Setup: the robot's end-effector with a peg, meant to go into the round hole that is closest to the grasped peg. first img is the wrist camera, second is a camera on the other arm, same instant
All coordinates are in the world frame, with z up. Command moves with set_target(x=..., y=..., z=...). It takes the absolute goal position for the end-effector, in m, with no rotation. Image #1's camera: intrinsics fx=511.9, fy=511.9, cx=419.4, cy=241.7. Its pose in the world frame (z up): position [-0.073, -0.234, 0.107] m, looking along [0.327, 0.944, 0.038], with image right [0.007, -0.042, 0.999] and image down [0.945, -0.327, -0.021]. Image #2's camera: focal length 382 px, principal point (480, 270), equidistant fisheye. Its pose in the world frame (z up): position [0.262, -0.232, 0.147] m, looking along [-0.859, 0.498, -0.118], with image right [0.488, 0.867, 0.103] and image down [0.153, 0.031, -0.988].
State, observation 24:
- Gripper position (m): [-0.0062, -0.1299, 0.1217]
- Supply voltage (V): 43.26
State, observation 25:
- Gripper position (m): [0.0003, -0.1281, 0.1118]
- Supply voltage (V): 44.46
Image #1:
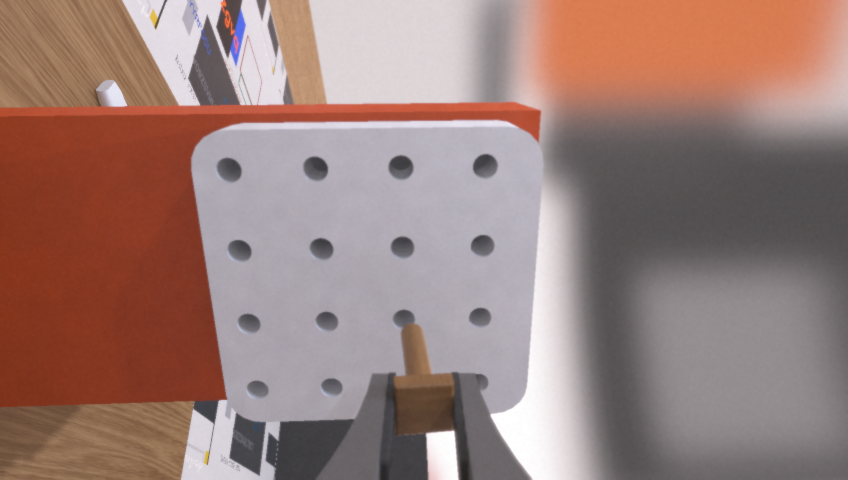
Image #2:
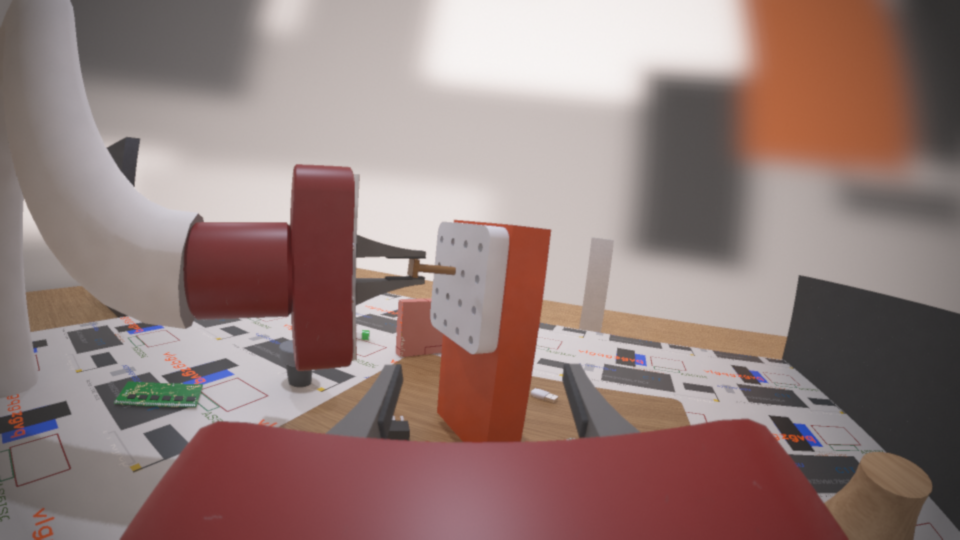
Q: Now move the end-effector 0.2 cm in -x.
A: set_target(x=-0.0017, y=-0.1281, z=0.1118)
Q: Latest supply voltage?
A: 44.46 V
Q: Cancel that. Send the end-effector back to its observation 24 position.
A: set_target(x=-0.0062, y=-0.1299, z=0.1217)
